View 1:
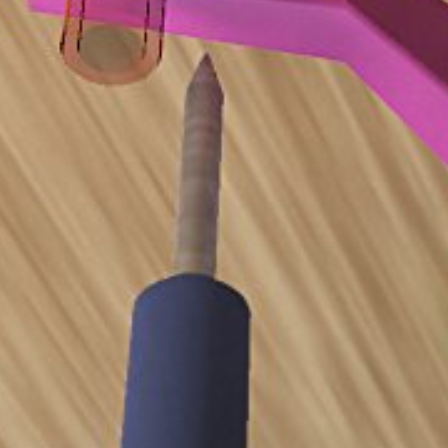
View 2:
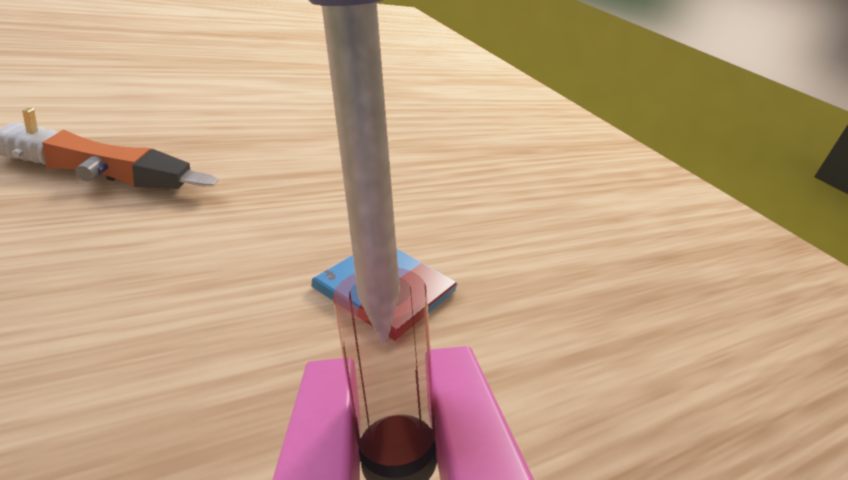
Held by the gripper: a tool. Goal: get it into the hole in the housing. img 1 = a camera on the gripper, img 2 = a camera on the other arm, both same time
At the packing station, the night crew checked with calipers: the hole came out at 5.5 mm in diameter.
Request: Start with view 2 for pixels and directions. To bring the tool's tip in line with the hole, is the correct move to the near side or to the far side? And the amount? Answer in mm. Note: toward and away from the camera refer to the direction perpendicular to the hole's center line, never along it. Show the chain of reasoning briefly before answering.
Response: View 2: leading end at (384, 341), hole at (380, 291)
View 1: leading end at (206, 55), hole at (111, 49)
Let g be the gap along the axis, d the offset away from view 2's camera, and s the offset to the right in view 2
s ≈ -0.1 mm
In view 2 it looks -3.8 mm out along the axis: 0.82 g + 0.57 d = -3.8
In view 1 it looks 7.6 mm across the axis (right is positive): -0.99 d - 0.17 s = 7.6
Solving: g = 0.7 mm, d = -7.7 mm
So: 7.7 mm to the far side
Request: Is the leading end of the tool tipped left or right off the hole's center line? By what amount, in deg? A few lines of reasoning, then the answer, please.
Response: Leading end at (384, 341)
20 mm back along its center line: (356, 74)
If it were straight, that would be at (353, 75)
The difference has a component of 3.5 px right
At about 17.28 px/mm, that's 3.5 / 17.28 = 0.2 mm
Its tail end leans asin(0.2 / 20) = 1° that way, so its leading end points left
So: 1° left
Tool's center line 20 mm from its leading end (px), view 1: (195, 247)
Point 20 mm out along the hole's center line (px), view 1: (90, 240)
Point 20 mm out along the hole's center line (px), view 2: (353, 59)
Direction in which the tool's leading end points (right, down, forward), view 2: [0.05, 0.87, 0.50]
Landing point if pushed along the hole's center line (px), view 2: (384, 349)
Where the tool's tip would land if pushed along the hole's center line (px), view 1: (206, 48)
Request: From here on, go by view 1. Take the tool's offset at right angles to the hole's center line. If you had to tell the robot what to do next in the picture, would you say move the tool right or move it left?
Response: I'd say move it left.
